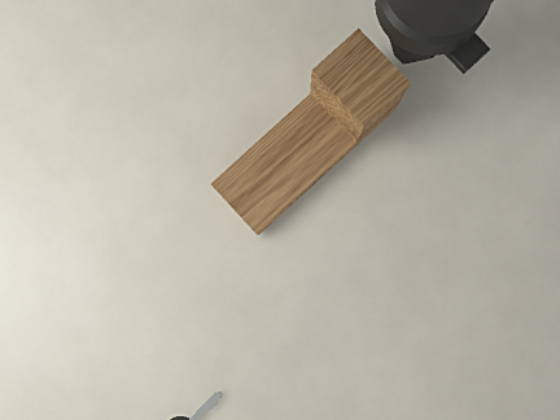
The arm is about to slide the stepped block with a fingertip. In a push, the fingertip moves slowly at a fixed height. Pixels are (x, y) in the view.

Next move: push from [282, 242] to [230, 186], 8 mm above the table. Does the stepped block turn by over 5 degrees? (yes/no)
yes
